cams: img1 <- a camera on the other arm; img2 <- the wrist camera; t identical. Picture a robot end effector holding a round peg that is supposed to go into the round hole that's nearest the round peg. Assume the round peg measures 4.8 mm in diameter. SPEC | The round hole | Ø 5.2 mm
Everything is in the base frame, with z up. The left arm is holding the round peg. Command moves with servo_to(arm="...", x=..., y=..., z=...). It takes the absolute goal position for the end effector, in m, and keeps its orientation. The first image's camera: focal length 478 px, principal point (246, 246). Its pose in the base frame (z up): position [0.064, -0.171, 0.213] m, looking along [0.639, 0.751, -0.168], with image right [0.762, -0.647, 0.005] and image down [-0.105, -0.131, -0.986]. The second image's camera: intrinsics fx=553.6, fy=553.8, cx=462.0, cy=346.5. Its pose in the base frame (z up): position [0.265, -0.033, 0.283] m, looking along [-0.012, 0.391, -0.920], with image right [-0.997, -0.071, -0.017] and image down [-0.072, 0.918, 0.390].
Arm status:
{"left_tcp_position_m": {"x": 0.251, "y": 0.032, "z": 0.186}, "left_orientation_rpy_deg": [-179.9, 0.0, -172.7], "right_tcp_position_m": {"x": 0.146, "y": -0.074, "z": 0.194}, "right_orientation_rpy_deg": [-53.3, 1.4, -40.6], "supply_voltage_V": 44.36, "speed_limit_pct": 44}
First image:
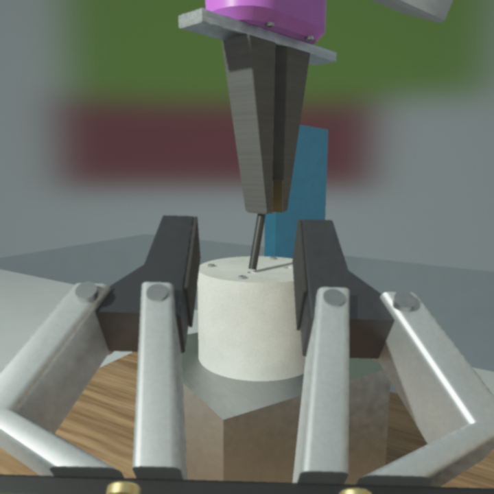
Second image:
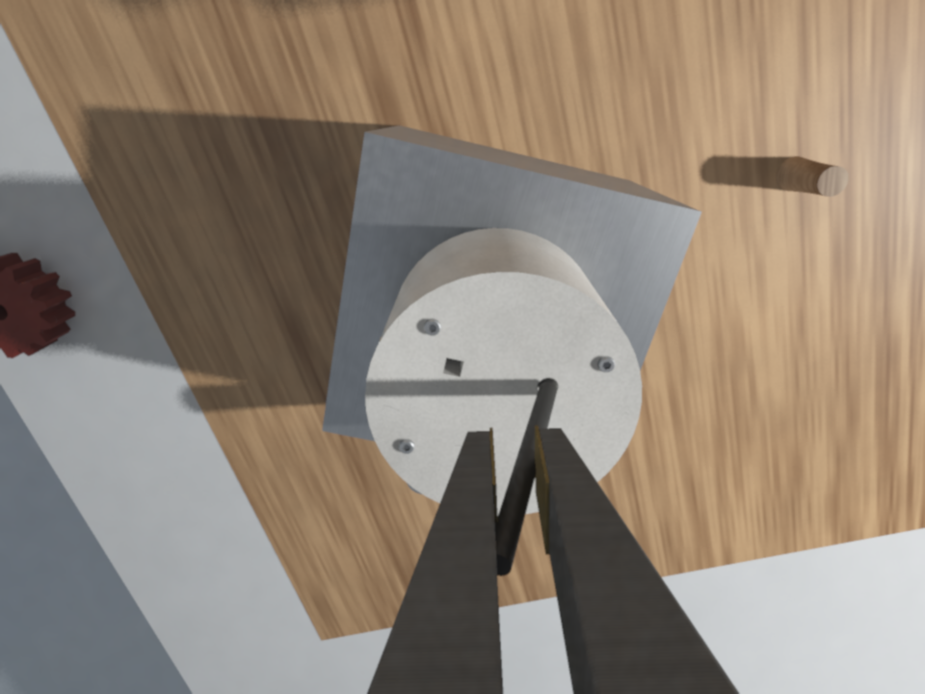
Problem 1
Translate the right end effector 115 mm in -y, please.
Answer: servo_to(arm="right", x=0.146, y=-0.189, z=0.194)

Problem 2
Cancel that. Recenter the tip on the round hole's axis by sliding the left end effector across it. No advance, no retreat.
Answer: servo_to(arm="left", x=0.251, y=0.032, z=0.186)
